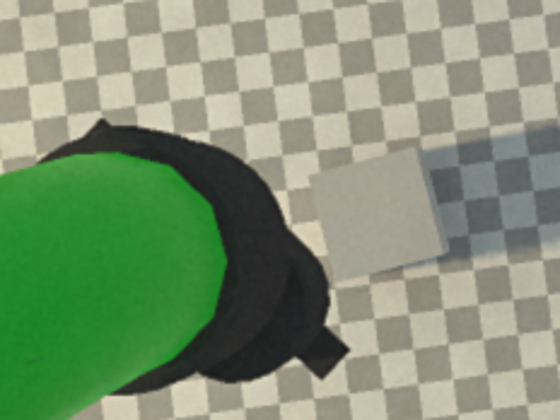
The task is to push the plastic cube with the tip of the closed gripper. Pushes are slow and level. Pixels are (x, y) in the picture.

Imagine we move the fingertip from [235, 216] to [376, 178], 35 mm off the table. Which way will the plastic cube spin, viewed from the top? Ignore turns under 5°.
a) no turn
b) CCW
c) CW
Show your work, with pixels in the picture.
In the picture, it goes mostly right.
The center of mass is at [381, 214].
The push's line passes above the center of mass.
Pushing right, above the center of mass, turns it clockwise.
Answer: c
